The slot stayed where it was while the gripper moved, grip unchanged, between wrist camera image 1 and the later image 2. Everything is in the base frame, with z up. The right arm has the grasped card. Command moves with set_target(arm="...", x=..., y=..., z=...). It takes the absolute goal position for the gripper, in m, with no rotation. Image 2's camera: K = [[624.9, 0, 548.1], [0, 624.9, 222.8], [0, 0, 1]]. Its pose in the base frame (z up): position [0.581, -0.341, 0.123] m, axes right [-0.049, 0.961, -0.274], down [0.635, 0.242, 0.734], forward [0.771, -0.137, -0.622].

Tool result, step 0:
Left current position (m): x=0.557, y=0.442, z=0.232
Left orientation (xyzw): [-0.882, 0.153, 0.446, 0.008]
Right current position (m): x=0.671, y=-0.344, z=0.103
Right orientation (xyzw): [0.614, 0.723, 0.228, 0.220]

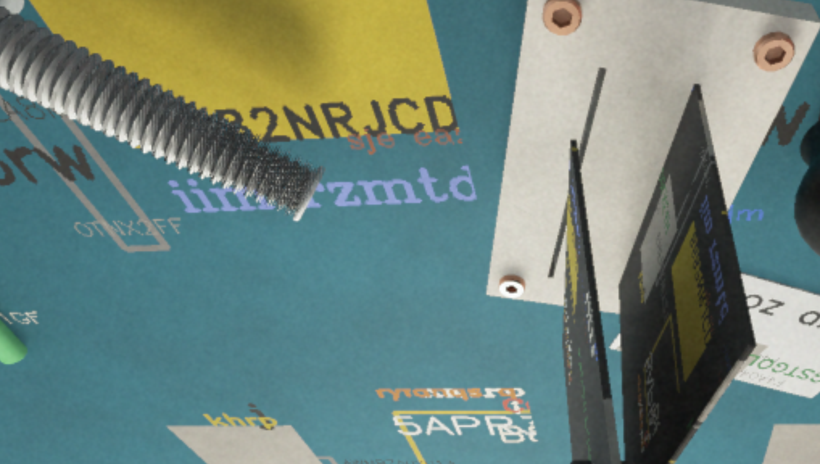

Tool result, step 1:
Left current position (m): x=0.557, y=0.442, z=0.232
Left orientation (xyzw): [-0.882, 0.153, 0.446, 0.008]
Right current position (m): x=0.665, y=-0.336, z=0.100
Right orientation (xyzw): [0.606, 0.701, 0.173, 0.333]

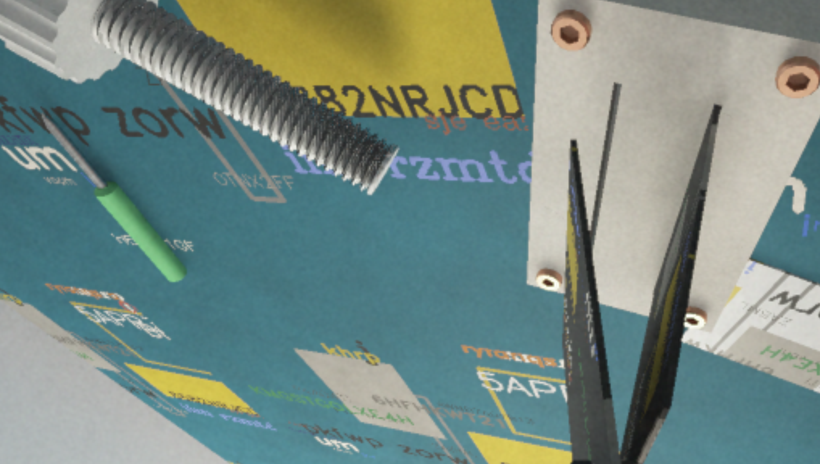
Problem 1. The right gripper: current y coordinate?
-0.336 m

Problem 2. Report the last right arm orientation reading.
[0.606, 0.701, 0.173, 0.333]

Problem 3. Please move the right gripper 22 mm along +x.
set_target(arm="right", x=0.687, y=-0.336, z=0.100)

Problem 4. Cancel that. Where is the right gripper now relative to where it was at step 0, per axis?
x=-0.006, y=0.008, z=-0.003
